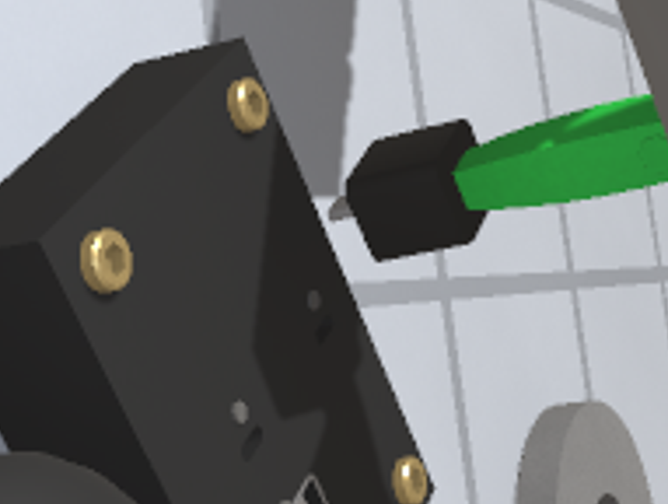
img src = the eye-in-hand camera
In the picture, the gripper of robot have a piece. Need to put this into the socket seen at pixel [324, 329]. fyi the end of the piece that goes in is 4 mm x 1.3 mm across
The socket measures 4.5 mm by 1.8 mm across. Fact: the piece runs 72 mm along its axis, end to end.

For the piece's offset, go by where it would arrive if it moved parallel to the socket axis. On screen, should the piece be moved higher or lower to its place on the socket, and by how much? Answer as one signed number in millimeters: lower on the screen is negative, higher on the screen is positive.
-12.2 mm

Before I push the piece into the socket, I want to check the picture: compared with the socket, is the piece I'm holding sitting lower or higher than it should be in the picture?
higher

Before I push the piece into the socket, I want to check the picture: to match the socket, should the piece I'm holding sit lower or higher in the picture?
lower

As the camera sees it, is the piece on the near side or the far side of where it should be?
the near side

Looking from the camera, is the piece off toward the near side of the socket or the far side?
Near side

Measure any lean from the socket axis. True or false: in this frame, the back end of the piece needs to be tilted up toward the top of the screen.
False

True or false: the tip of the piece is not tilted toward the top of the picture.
True

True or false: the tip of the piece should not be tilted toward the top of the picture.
False
